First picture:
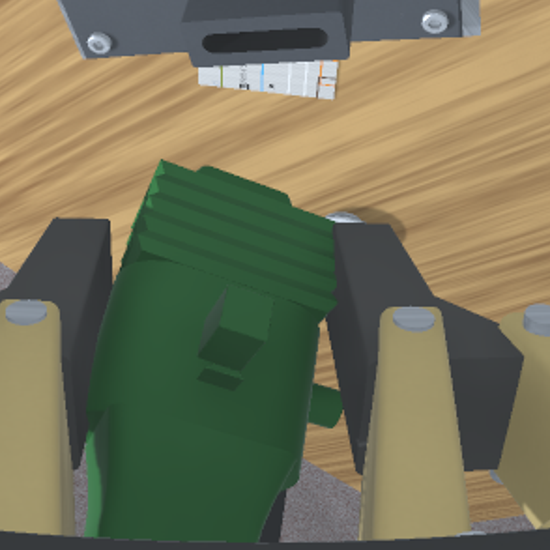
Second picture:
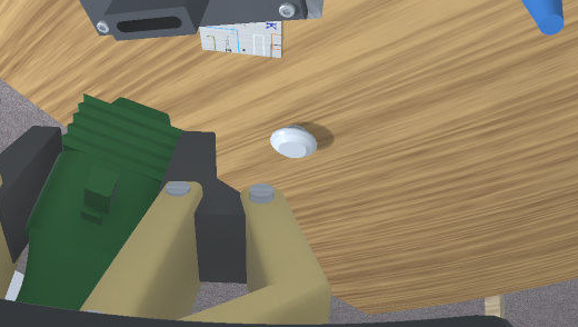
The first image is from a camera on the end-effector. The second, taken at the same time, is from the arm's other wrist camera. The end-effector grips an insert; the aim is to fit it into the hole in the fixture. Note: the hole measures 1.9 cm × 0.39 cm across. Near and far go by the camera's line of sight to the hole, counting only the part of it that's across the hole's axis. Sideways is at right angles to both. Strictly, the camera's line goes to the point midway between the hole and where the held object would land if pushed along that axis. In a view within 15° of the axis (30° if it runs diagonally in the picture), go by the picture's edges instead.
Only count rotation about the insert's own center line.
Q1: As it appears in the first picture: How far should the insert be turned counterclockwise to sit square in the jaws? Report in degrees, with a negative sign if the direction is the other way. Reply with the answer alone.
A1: 18
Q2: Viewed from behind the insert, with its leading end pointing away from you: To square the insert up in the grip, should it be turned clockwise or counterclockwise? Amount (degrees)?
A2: counterclockwise, 18 deg
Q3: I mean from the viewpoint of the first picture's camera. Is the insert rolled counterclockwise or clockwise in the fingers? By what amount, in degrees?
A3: clockwise, 18 deg
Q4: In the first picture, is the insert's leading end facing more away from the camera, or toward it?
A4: away
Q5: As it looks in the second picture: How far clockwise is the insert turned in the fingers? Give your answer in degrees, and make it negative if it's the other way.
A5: 18
